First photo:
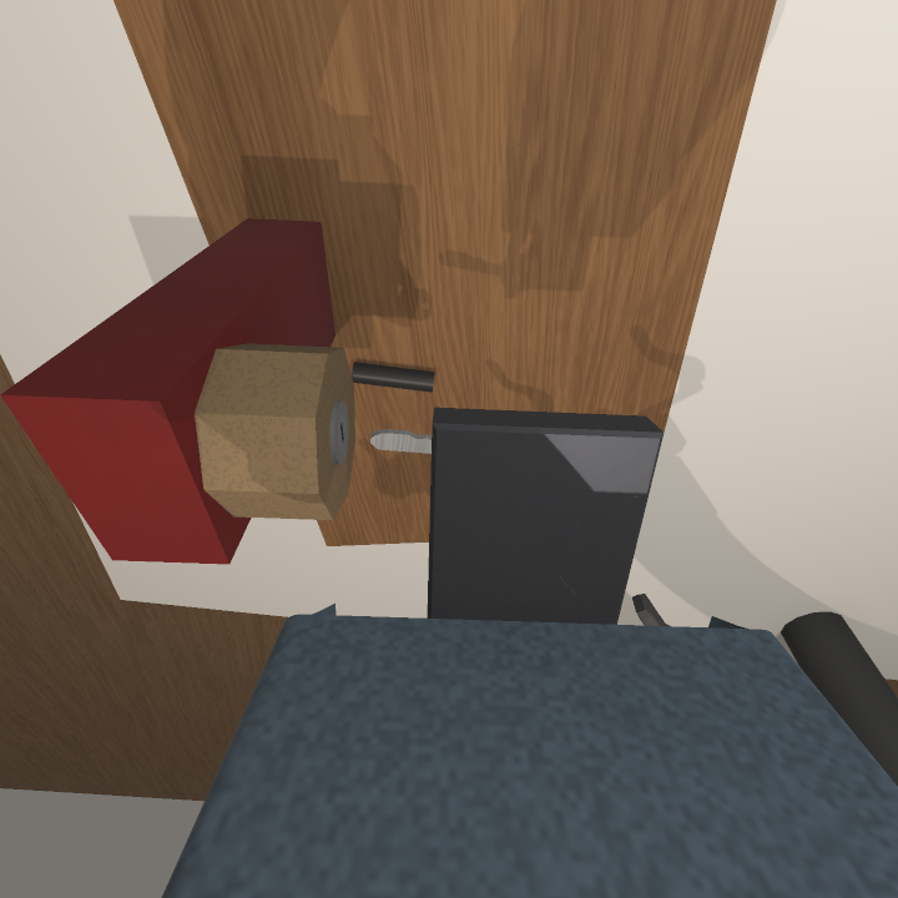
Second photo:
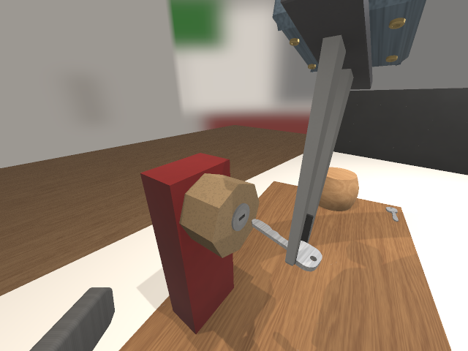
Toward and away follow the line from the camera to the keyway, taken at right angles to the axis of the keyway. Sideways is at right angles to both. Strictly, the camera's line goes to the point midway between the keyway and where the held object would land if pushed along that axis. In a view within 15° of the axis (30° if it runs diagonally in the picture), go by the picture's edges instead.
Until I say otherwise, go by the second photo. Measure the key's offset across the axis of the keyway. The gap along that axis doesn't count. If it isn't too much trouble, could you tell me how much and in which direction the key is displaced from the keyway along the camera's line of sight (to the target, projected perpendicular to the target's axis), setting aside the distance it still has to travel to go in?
1.7 mm toward the camera
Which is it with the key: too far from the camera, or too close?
Too close to the camera, 1.7 mm.
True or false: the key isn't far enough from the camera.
True
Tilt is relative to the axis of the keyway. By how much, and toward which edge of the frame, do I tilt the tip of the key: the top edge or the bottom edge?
10° toward the bottom edge
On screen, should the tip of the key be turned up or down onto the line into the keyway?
down
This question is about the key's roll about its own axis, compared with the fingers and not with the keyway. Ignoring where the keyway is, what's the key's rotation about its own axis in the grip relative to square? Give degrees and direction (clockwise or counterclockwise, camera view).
14° counterclockwise
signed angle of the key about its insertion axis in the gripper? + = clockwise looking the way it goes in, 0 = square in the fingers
-14°
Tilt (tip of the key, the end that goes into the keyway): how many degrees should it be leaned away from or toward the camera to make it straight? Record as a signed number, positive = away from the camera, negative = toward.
-2°
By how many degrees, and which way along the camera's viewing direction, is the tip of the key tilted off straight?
2° away from the camera
